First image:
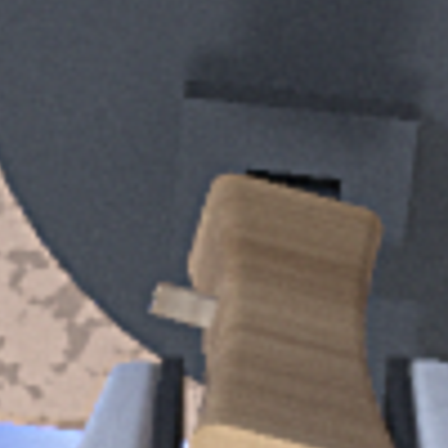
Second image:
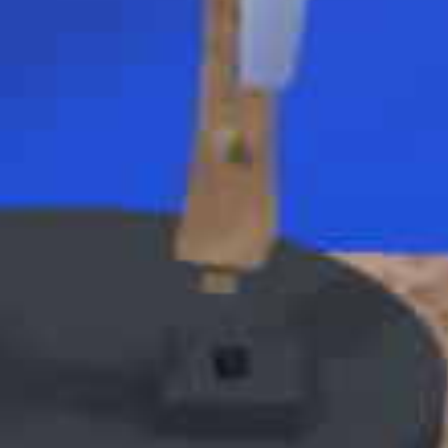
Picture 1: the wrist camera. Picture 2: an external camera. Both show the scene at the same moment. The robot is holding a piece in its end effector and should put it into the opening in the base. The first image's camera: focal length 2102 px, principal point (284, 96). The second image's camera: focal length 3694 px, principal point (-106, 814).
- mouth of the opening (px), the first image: (291, 194)
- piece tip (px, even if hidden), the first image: (285, 223)
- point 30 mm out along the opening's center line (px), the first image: (280, 321)
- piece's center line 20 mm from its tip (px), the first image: (285, 317)
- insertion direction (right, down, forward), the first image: [0.04, -0.32, 0.95]
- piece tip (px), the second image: (223, 280)
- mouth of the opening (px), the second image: (231, 362)
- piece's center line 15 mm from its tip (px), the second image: (231, 172)
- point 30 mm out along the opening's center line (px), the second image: (244, 151)
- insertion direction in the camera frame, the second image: [-0.01, 0.84, 0.54]
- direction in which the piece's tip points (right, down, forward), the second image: [-0.03, 0.86, 0.51]
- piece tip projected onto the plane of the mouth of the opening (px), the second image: (218, 363)
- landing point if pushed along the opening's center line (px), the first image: (289, 177)
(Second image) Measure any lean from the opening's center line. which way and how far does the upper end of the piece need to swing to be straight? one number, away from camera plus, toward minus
-2°
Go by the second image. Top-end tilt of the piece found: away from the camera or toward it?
The top end is tilted 2° away from the camera.
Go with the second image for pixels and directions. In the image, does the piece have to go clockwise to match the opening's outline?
No.
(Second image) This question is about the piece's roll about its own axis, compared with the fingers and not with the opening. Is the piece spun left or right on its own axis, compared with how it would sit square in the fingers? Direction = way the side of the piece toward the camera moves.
left
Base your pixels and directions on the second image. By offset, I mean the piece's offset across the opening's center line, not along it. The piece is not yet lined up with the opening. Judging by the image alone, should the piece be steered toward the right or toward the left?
Toward the right
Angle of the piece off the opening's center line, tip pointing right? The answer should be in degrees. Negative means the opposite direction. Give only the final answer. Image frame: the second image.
-1
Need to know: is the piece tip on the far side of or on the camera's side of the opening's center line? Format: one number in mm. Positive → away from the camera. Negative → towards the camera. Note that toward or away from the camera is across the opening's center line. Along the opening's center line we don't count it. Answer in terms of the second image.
-0.5
